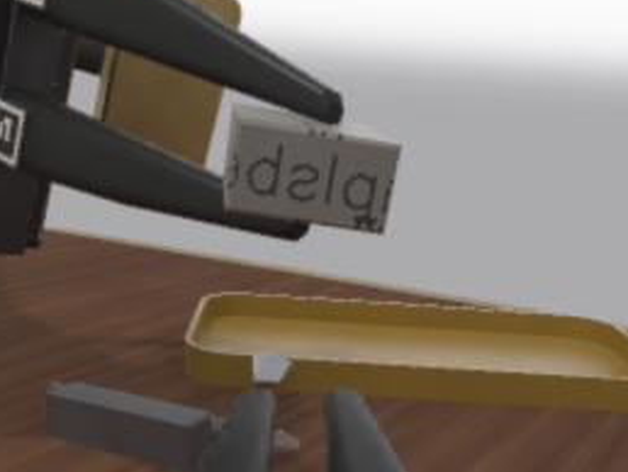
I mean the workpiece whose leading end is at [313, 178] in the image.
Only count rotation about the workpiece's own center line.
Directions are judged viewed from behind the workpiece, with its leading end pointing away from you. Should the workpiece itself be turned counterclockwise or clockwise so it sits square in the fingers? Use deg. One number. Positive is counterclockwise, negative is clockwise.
+7

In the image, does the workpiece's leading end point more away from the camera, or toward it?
Toward
